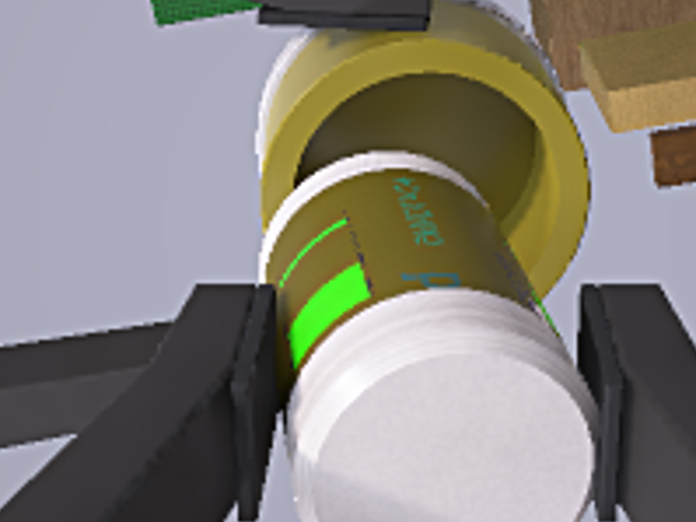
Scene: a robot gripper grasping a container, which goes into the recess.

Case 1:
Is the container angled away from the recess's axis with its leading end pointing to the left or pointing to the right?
Left
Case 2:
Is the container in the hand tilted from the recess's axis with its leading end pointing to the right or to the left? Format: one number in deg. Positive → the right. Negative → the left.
-6
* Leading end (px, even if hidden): [379, 259]
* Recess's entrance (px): [426, 201]
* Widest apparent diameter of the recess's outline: 267 px
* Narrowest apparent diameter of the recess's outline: 247 px
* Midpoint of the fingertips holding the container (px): [427, 345]
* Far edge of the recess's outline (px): [444, 319]
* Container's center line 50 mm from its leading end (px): [440, 437]
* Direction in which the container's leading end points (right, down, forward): [-0.17, -0.40, 0.90]
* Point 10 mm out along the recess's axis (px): [431, 224]
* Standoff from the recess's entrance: 23.2 mm
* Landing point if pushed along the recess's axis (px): [373, 203]
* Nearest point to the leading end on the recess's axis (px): [438, 257]
